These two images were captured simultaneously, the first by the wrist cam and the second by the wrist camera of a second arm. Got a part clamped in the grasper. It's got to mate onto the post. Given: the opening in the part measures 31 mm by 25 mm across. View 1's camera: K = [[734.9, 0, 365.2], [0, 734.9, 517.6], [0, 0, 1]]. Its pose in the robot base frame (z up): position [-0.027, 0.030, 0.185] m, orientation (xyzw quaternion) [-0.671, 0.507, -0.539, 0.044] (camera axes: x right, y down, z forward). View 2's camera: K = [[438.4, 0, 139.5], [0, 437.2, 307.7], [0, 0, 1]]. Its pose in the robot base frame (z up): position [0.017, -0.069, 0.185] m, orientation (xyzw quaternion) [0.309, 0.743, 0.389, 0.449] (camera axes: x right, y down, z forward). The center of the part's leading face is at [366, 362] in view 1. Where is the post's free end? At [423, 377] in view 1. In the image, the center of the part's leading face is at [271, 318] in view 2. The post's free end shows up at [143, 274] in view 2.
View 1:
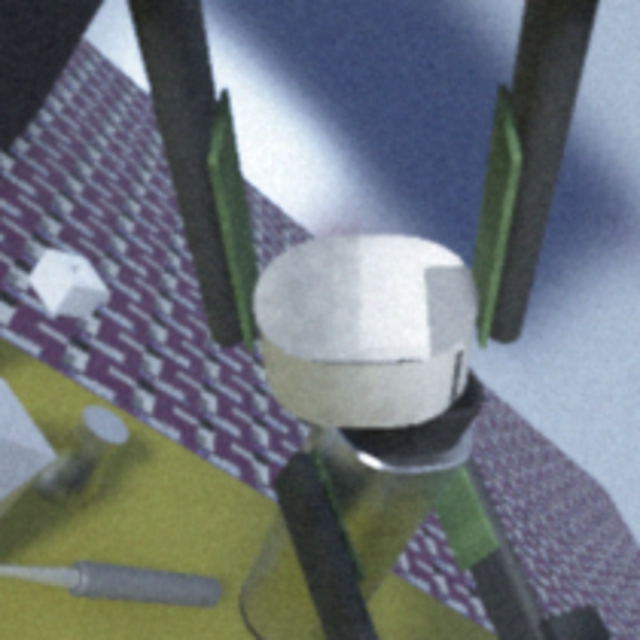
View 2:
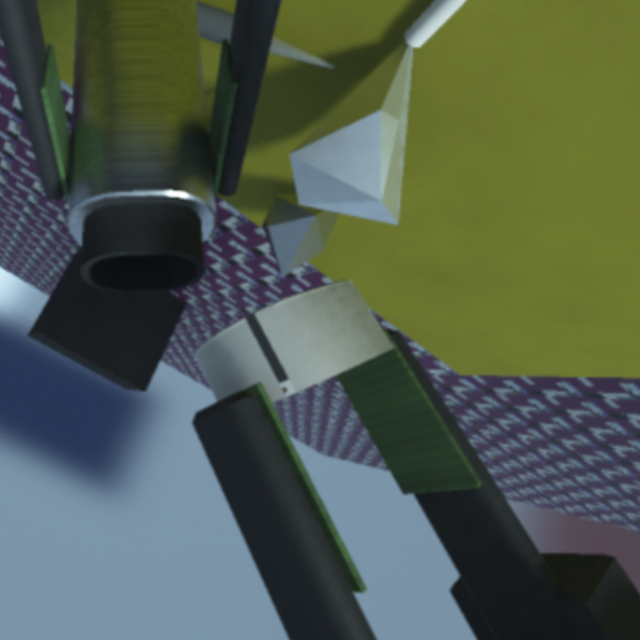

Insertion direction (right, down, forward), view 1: [-0.34, 0.59, 0.73]
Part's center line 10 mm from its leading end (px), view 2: [295, 363]
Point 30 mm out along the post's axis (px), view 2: [146, 401]
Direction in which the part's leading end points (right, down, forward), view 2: [-0.39, -0.87, 0.29]
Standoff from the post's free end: 15 mm
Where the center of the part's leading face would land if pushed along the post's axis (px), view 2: [262, 251]
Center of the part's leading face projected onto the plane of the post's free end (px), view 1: [338, 423]
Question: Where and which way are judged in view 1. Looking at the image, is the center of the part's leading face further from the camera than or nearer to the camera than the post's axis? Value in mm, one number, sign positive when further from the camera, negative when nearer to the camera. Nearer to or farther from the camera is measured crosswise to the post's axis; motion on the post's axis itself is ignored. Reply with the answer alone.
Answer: -26
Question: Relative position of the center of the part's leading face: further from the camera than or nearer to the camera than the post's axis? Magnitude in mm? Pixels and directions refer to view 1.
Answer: 26 mm nearer
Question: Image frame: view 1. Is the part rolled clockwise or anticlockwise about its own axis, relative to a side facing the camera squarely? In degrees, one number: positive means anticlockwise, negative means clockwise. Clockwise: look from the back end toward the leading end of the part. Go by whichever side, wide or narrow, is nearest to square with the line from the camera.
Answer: 0
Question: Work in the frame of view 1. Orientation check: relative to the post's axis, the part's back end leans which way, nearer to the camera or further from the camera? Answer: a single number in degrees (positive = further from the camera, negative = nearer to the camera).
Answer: -14
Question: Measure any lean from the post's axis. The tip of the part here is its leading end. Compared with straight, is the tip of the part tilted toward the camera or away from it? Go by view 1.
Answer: The tip is tilted 14° away from the camera.
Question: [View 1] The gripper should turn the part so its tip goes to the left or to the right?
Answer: So the tip goes to the left.
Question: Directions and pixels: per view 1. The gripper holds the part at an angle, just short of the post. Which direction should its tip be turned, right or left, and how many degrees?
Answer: Left, 17 degrees
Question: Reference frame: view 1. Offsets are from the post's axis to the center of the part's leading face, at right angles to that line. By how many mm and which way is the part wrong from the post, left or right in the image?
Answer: 11 mm left
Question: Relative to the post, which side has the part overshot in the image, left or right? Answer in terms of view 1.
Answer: Left
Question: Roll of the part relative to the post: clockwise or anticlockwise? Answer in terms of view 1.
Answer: Clockwise
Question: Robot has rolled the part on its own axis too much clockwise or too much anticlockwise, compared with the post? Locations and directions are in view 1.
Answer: clockwise
